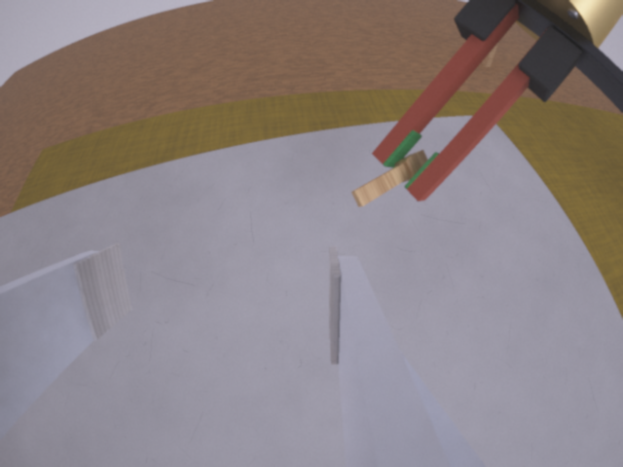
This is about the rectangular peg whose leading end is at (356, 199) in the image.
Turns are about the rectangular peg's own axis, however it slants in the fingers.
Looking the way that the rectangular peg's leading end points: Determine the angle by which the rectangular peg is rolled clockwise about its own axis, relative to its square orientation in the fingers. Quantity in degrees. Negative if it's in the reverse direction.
-29.2
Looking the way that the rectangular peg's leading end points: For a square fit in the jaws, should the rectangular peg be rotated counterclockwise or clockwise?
Clockwise
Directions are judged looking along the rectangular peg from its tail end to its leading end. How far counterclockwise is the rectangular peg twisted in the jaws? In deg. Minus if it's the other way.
29.2
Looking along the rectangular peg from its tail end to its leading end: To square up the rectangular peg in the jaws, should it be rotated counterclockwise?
No
